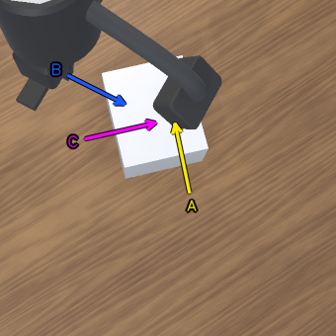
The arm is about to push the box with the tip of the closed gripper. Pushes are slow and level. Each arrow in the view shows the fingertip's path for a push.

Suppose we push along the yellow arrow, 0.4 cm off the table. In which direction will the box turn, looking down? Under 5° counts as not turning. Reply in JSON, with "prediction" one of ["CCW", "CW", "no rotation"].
{"prediction": "CCW"}
